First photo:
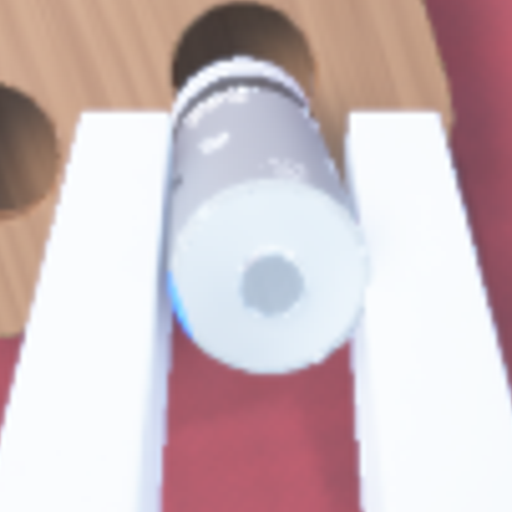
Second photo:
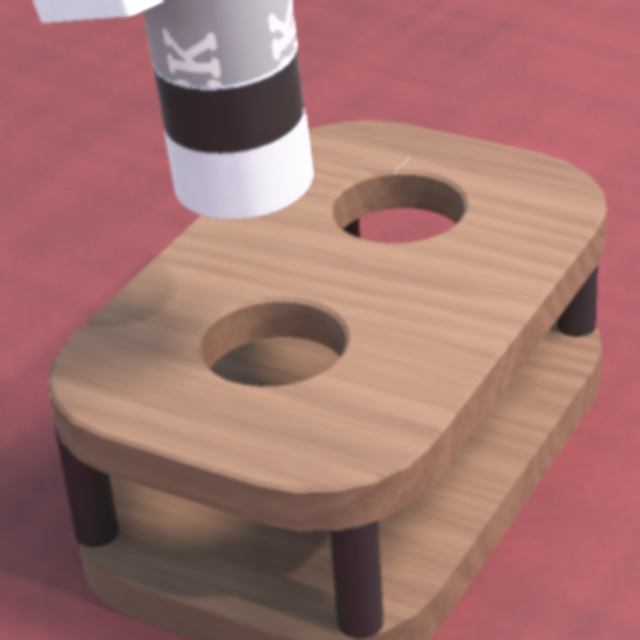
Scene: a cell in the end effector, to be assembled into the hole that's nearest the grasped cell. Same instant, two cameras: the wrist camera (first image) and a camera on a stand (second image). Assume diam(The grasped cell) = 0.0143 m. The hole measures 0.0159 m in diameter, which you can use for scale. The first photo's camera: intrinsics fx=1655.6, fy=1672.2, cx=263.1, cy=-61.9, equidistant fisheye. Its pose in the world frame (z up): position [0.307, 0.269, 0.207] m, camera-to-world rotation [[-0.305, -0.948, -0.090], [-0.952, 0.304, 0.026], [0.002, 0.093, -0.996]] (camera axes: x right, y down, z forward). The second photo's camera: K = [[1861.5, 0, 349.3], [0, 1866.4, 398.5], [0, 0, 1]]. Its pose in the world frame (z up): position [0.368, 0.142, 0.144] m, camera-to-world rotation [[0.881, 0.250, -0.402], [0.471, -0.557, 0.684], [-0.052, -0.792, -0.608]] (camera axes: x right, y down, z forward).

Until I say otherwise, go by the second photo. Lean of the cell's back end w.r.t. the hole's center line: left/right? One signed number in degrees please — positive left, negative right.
2
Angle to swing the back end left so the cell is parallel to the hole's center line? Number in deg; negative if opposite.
-2
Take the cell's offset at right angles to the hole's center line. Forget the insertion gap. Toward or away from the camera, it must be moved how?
Toward the camera
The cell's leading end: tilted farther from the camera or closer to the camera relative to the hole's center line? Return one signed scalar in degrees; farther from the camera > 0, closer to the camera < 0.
2
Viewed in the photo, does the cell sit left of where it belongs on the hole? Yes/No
Yes
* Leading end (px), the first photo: [241, 130]
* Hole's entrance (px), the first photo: [243, 74]
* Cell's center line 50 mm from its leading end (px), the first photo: [271, 279]
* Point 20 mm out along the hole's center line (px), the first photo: [241, 110]
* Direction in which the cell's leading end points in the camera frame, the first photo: [-0.05, -0.10, 0.99]
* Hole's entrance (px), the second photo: [272, 340]
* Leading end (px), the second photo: [244, 182]
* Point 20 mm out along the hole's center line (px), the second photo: [257, 180]
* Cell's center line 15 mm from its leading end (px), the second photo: [224, 53]
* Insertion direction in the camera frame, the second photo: [0.05, 0.79, 0.61]
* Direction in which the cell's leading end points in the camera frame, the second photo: [0.09, 0.77, 0.63]
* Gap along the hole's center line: 18.9 mm
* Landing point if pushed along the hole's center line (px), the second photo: [259, 332]
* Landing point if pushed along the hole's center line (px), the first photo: [243, 94]
